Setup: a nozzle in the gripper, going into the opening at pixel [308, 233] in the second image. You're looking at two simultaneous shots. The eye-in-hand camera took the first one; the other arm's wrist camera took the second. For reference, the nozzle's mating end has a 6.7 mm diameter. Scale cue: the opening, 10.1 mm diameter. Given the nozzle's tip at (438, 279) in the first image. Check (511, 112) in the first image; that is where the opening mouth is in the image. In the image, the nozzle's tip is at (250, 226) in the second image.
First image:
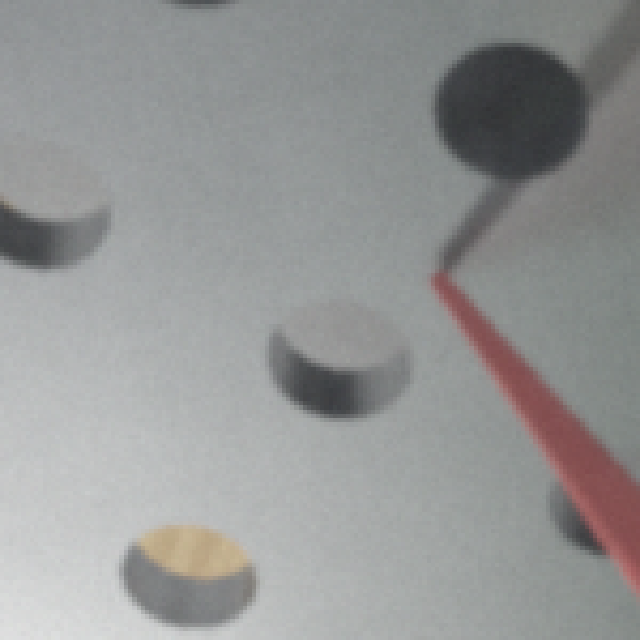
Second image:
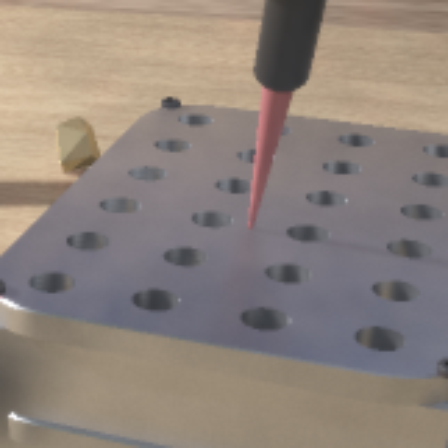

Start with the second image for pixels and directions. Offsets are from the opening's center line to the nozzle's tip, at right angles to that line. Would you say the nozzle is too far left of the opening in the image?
Yes
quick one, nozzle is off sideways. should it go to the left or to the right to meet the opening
to the right
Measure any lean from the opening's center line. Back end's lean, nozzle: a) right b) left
a
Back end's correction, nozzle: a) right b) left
b
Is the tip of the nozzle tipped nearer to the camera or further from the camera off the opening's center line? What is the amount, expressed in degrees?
Further, 31 degrees
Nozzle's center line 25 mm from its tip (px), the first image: (623, 514)
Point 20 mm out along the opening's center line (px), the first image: (503, 281)
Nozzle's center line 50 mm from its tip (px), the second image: (281, 71)
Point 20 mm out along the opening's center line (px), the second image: (320, 149)
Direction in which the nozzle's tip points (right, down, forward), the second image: [0.03, 0.40, 0.92]
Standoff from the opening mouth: 0 mm
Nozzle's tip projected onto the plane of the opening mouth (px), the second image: (250, 228)
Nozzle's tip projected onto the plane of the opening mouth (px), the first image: (438, 275)
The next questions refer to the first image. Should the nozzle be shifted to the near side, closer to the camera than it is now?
Yes
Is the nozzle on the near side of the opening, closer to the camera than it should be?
No
